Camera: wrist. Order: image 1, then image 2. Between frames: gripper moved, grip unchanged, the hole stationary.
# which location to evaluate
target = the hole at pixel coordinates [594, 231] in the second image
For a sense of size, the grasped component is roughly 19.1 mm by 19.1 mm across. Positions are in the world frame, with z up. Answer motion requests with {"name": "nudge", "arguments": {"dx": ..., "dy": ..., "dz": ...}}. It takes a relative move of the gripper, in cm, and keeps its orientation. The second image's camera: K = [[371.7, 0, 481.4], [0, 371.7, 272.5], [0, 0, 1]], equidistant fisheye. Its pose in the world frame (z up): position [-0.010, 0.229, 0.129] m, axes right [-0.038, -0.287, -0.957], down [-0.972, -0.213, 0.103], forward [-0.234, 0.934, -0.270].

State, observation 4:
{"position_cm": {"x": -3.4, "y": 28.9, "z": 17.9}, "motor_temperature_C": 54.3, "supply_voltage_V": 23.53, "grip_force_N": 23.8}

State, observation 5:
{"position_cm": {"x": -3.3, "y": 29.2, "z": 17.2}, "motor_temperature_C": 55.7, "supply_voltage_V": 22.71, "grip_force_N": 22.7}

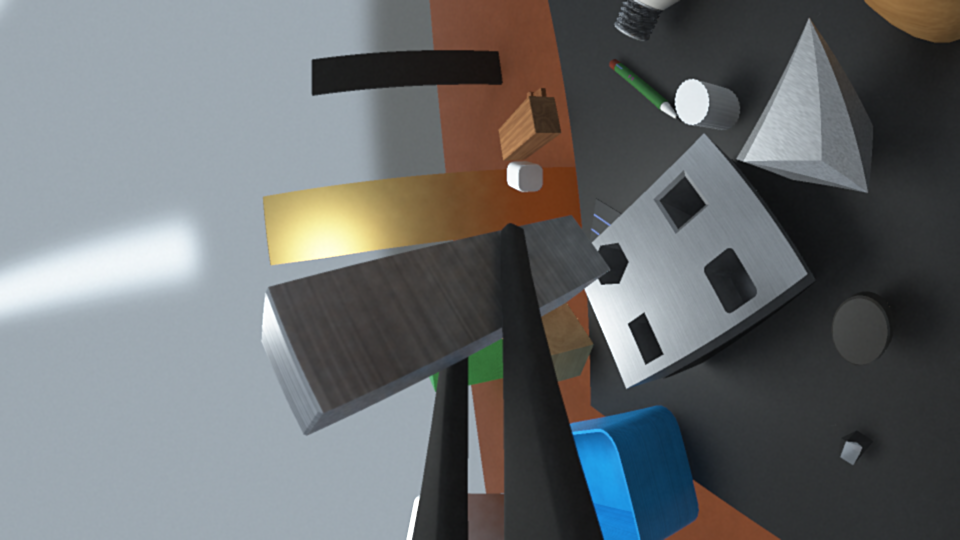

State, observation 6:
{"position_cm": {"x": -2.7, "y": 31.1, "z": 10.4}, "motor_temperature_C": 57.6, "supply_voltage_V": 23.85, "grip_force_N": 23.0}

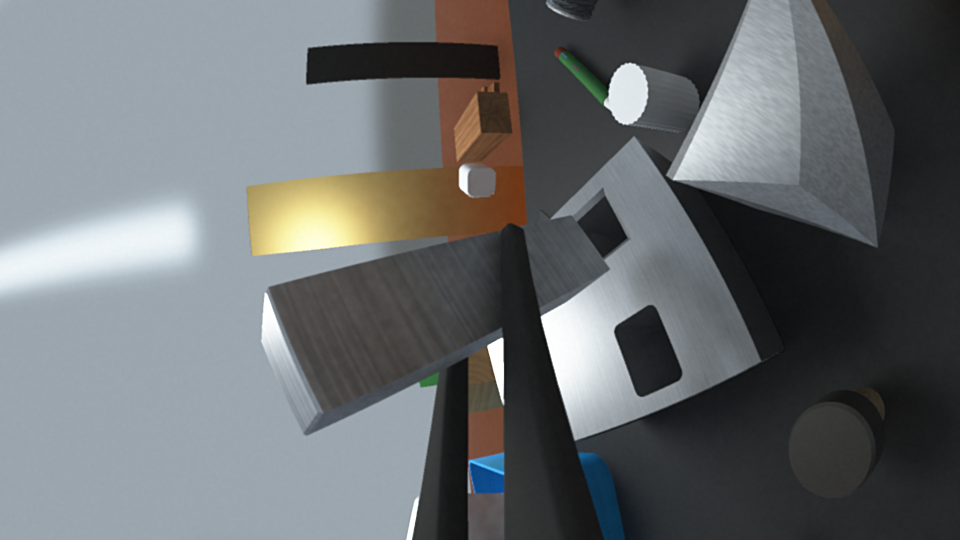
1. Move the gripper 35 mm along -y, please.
{"name": "nudge", "arguments": {"dx": 0.0, "dy": -3.5, "dz": 0.0}}

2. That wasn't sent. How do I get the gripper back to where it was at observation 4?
{"name": "nudge", "arguments": {"dx": -0.7, "dy": -2.2, "dz": 7.5}}

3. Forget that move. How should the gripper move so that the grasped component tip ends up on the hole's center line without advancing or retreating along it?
{"name": "nudge", "arguments": {"dx": 1.1, "dy": 1.3, "dz": 0.0}}
